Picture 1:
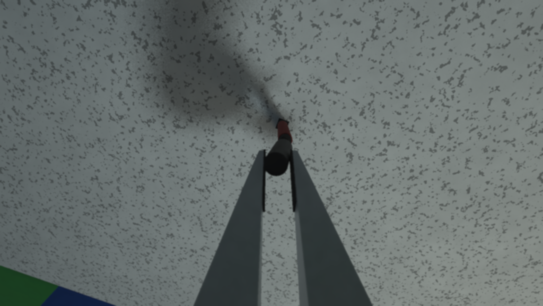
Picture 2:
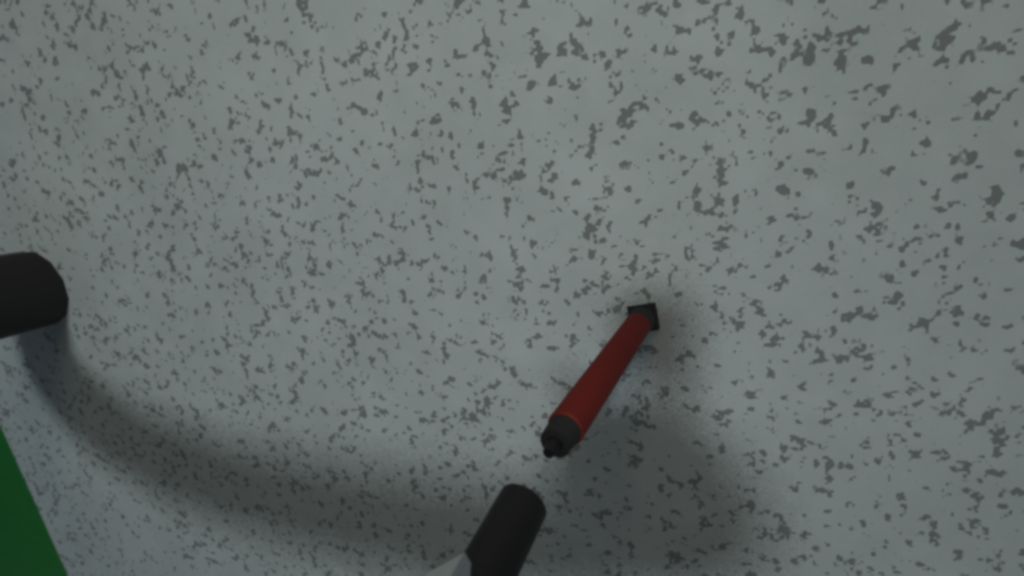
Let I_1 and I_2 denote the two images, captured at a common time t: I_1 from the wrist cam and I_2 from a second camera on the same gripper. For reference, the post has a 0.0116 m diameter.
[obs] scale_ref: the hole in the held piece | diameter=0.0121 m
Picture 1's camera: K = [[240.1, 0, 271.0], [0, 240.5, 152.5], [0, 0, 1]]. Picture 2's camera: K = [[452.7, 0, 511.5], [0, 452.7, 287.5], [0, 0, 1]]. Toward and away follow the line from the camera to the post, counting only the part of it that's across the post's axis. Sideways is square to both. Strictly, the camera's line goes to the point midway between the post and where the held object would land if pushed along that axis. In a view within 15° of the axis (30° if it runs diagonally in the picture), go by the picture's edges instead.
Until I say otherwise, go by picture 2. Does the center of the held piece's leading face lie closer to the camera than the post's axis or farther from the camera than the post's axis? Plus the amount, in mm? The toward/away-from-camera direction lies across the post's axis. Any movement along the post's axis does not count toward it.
2 mm farther
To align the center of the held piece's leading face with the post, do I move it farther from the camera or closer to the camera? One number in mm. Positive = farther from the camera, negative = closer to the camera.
-2
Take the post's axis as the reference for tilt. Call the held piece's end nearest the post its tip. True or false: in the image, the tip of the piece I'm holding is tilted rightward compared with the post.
False
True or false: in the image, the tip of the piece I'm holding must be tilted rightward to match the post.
True
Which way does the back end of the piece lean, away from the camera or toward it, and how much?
Away from the camera, 4 degrees.
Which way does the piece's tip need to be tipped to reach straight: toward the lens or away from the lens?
Away from the lens, by 4°.
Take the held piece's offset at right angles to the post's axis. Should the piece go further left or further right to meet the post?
left
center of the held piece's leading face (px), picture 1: (283, 148)
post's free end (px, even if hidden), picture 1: (285, 143)
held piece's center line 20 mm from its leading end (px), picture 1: (280, 153)
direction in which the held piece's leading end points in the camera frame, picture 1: [0.14, -0.22, 0.97]
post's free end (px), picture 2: (547, 453)
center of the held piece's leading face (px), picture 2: (523, 502)
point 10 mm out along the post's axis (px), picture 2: (533, 473)
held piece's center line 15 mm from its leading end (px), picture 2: (498, 549)
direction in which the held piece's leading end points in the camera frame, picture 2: [0.43, -0.40, 0.81]
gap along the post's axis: 19 mm
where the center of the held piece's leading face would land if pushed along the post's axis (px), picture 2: (551, 461)
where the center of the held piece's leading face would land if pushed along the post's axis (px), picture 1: (282, 143)
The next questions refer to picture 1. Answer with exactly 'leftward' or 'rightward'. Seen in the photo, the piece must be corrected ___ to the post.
rightward
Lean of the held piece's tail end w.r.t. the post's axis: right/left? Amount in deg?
7 degrees left
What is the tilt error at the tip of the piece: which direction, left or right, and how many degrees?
Right, 7°
